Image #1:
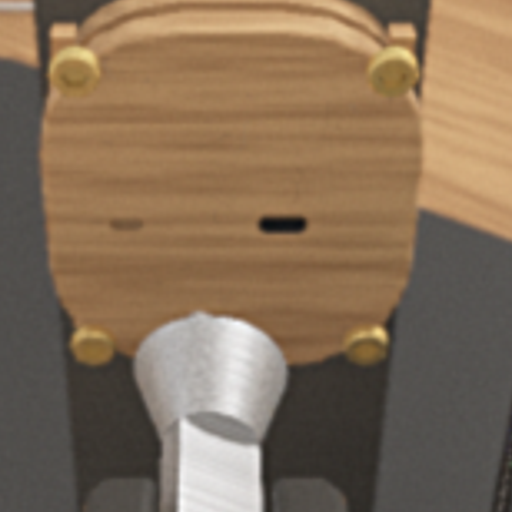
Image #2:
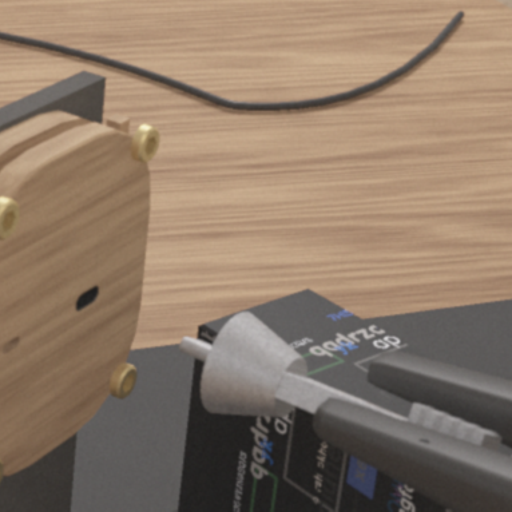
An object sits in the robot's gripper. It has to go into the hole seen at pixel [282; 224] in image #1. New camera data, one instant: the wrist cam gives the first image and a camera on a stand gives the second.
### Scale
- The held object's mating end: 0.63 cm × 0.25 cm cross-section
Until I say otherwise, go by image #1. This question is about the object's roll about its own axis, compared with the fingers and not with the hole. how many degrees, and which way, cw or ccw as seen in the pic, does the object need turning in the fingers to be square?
30° ccw
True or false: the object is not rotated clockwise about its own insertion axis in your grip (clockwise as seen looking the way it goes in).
False
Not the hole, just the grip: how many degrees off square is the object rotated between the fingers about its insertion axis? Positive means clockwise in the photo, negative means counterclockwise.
30°
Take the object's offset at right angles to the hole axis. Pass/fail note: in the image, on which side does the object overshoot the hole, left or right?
Left
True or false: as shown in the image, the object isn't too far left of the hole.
False
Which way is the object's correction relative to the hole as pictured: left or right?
Right
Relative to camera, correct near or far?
Far
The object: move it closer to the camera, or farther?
Farther
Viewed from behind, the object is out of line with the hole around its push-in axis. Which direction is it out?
Clockwise
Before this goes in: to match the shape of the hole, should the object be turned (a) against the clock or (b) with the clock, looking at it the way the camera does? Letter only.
a
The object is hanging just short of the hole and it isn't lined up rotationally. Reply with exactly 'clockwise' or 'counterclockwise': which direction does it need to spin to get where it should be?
counterclockwise
